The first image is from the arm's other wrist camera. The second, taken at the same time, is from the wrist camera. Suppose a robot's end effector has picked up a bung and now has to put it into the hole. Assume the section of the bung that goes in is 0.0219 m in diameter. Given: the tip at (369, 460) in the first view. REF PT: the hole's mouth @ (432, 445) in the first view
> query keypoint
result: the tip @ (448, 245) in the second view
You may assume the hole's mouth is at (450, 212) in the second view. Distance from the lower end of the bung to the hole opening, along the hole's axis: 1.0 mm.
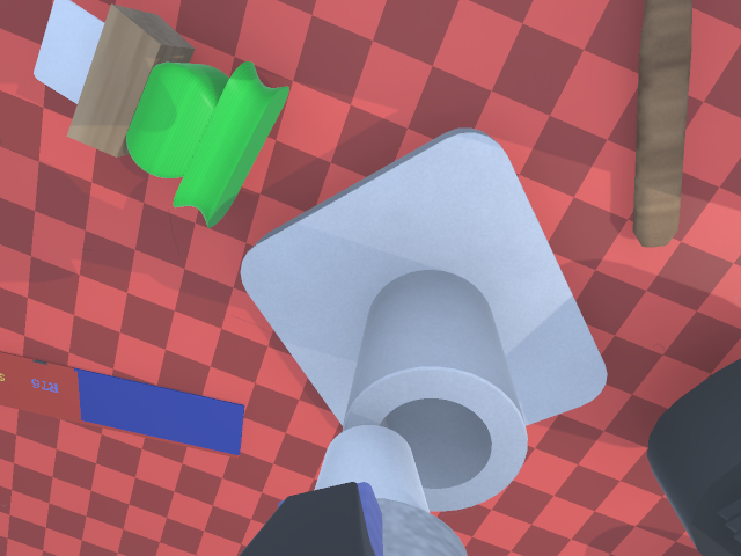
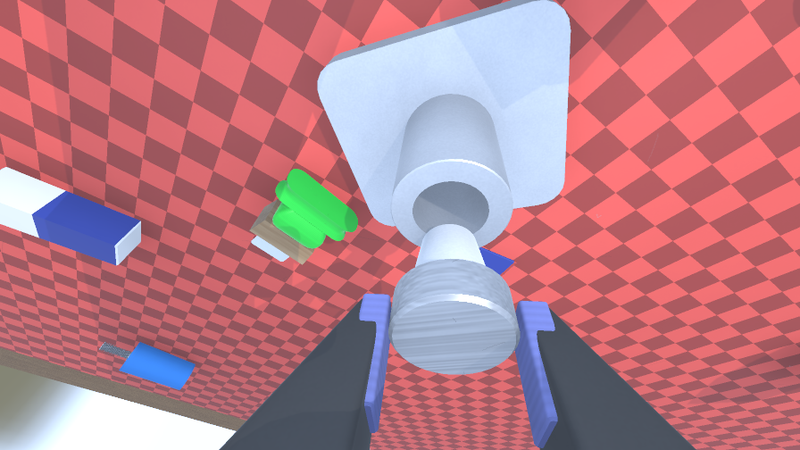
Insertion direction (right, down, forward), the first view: [0.10, -0.38, 0.92]
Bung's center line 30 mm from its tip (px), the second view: (451, 323)
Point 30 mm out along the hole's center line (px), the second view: (451, 296)
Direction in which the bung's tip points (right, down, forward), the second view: [0.09, -0.59, 0.80]
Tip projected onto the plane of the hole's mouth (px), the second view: (448, 243)
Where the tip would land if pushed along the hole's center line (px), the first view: (369, 456)
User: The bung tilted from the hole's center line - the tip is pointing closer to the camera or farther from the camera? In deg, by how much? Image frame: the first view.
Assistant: Farther, 1 degree
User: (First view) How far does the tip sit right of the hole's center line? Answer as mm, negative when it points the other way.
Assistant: -12.3
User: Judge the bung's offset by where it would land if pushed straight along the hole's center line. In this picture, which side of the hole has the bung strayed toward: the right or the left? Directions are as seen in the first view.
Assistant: It has strayed toward the left.
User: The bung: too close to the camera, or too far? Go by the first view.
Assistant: Too far
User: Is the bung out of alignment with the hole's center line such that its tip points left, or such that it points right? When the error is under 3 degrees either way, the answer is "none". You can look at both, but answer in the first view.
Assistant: Left
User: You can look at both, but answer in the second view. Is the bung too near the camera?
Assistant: No
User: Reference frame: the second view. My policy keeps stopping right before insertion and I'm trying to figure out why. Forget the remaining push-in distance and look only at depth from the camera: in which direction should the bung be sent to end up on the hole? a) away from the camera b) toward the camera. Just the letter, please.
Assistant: b
